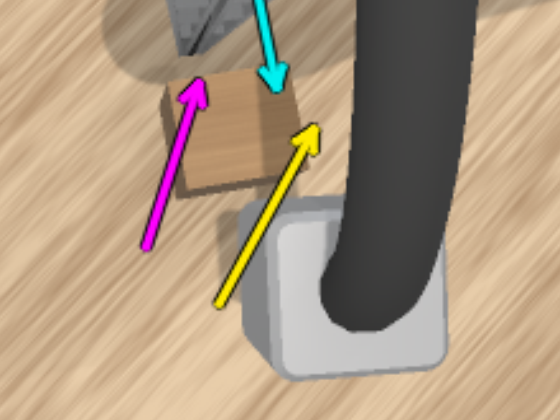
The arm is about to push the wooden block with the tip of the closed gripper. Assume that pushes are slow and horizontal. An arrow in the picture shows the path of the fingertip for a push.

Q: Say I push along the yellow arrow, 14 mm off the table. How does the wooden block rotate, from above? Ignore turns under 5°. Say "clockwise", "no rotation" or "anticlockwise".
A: anticlockwise
